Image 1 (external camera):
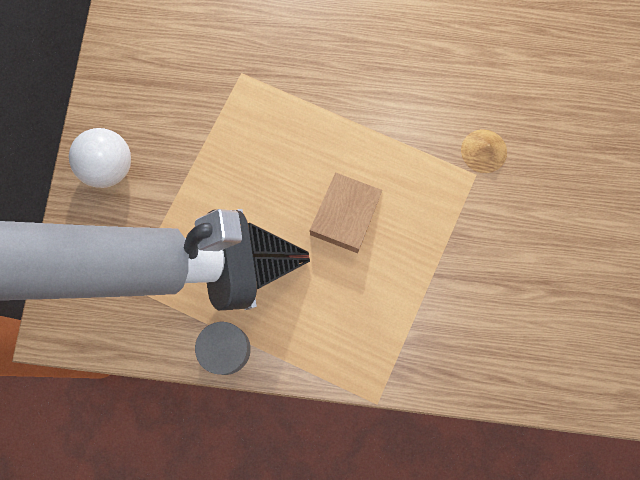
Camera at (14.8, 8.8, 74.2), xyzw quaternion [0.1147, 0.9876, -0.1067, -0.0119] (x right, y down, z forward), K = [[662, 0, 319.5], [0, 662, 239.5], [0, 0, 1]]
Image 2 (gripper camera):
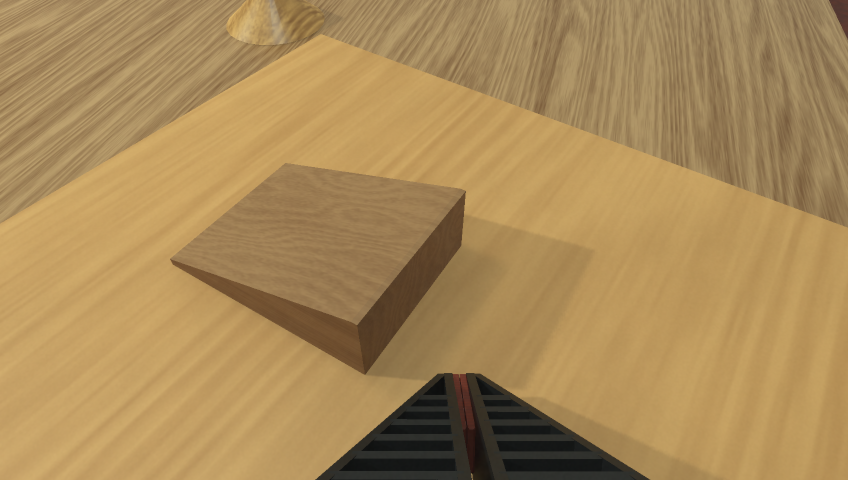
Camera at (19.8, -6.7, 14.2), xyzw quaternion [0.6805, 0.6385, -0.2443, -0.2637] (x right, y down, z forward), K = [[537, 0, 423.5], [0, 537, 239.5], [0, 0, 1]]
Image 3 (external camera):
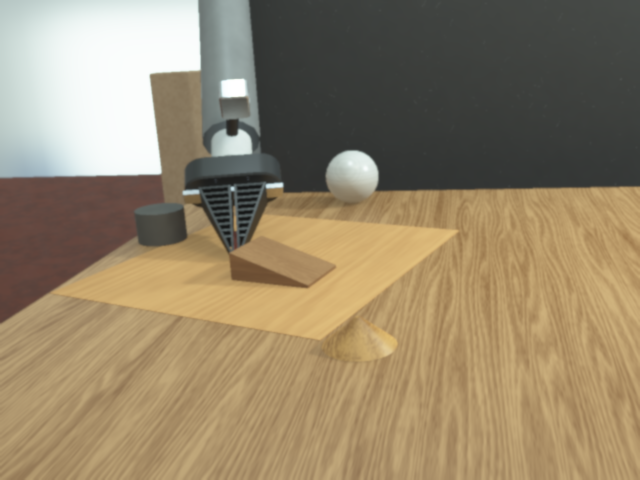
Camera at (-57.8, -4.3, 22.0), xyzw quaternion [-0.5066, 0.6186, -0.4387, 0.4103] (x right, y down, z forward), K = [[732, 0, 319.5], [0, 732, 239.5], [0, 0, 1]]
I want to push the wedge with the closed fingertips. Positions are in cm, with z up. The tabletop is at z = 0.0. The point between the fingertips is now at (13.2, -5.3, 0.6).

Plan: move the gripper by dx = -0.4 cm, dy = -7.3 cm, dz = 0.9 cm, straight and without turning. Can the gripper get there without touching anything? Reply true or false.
true

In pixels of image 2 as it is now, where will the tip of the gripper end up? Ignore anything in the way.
(178, 380)

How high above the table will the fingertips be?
1.5 cm
